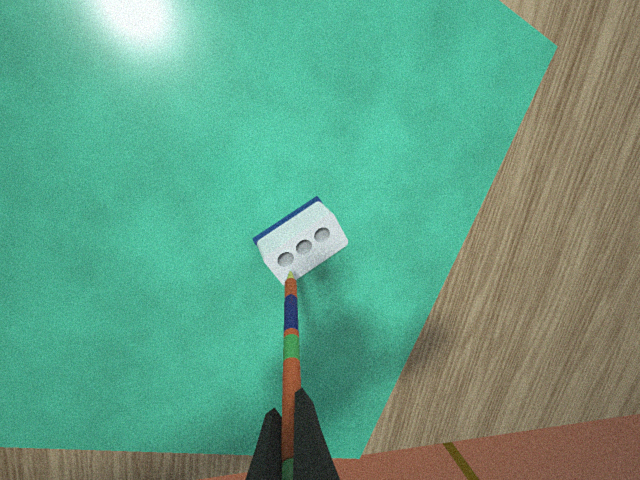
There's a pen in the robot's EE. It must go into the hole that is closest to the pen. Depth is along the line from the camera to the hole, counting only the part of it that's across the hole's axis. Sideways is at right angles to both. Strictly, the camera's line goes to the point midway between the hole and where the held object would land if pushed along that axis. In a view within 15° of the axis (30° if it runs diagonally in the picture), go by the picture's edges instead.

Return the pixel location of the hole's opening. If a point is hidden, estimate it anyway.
(285, 259)
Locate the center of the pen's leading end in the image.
(290, 269)
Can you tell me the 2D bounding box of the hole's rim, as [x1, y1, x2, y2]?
[277, 251, 293, 266]
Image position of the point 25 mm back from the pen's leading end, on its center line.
(290, 290)
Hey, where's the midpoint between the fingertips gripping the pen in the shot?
(289, 405)
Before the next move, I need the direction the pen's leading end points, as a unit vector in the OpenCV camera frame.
[-0.09, -0.43, 0.90]
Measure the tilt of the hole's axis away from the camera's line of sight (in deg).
35
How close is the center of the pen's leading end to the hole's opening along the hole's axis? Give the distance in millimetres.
15 mm
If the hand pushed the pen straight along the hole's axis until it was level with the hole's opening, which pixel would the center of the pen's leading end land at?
(284, 259)
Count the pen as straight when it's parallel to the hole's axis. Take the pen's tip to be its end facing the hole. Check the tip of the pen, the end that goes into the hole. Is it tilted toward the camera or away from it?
Away from it
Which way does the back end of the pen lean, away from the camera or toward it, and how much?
Toward the camera, 8 degrees.
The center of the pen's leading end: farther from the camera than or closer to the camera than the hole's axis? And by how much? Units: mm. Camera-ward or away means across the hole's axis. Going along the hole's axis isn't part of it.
1 mm closer
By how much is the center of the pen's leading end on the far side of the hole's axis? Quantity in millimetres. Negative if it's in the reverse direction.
-1
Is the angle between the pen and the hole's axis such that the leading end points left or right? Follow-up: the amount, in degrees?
14 degrees right
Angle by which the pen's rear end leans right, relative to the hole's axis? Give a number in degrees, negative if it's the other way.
-14
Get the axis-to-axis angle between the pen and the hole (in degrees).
16
